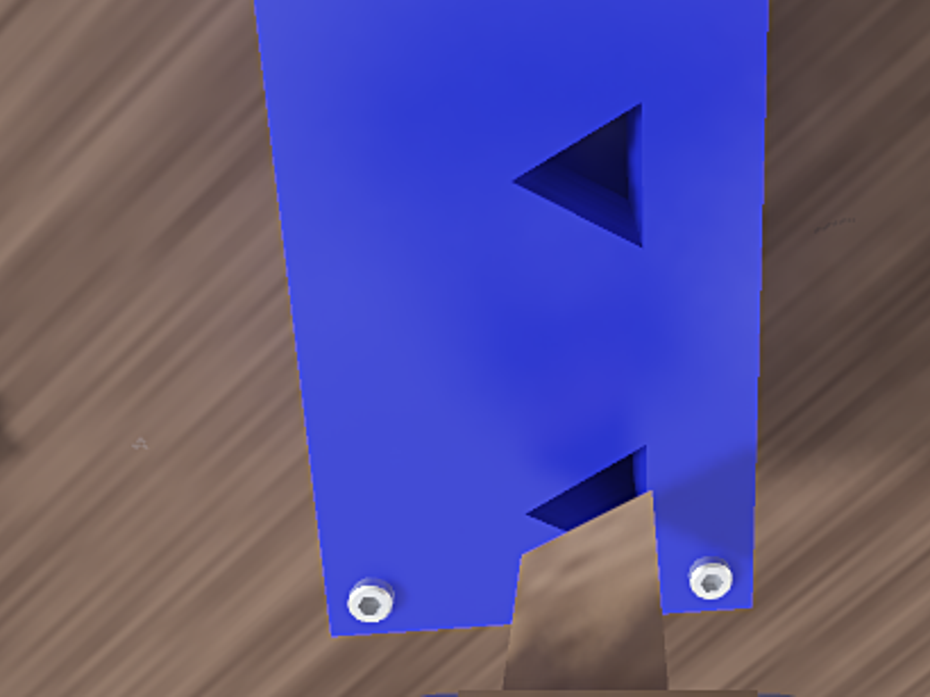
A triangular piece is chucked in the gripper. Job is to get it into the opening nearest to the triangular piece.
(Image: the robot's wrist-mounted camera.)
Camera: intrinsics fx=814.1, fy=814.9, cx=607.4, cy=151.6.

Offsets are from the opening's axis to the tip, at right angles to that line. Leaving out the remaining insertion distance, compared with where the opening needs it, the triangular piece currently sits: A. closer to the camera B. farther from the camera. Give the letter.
A

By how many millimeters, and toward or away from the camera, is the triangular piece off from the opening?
1.0 mm toward the camera.

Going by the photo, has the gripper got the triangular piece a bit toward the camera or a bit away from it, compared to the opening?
A bit toward the camera, 1.0 mm.

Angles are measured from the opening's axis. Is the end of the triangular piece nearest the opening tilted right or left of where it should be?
right

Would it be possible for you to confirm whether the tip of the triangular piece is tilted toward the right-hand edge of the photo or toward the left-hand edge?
It is tilted toward the right-hand edge.
